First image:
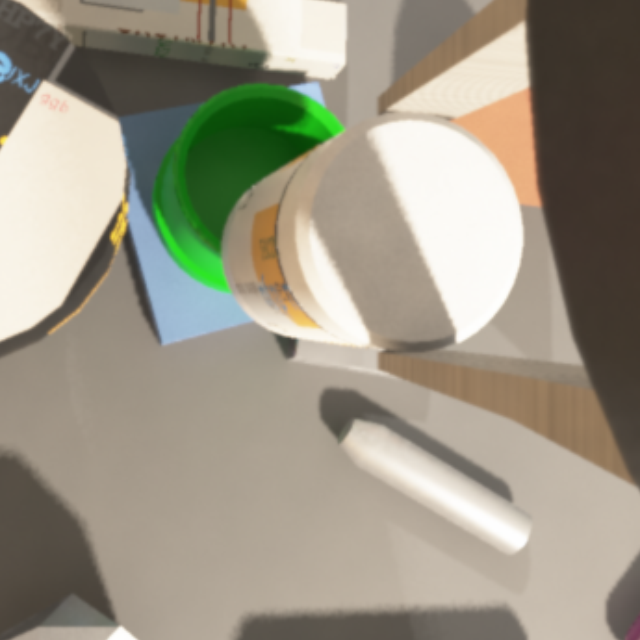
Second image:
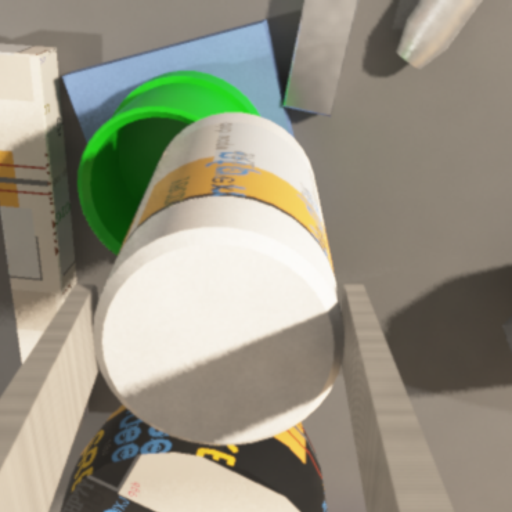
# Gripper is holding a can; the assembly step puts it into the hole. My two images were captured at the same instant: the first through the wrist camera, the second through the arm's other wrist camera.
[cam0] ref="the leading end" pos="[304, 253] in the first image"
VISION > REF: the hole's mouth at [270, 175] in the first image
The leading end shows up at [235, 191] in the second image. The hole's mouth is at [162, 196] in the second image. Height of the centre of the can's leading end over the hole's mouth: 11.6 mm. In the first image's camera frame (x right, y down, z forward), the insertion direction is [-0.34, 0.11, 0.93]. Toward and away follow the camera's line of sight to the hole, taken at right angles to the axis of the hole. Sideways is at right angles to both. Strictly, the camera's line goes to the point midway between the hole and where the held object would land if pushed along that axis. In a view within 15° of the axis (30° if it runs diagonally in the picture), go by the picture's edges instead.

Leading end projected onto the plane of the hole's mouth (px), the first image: [294, 260]
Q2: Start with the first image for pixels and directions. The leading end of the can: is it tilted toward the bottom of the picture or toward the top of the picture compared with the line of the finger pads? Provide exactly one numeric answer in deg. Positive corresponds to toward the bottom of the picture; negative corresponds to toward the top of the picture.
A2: 0
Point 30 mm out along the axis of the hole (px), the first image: [294, 147]
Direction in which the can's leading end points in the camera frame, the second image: [0.00, -0.49, 0.87]
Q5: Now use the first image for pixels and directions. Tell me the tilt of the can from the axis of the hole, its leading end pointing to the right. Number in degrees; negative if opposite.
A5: -1
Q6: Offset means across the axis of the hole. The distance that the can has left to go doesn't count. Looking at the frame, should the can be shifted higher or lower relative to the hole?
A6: Higher
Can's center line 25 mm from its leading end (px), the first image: [329, 248]
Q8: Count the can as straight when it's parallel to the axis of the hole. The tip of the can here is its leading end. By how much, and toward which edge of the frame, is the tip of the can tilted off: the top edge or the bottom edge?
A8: 6° toward the top edge
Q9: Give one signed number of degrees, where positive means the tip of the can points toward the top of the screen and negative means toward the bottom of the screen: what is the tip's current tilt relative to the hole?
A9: 6
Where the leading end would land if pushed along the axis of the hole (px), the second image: [240, 178]
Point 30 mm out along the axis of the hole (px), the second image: [136, 234]
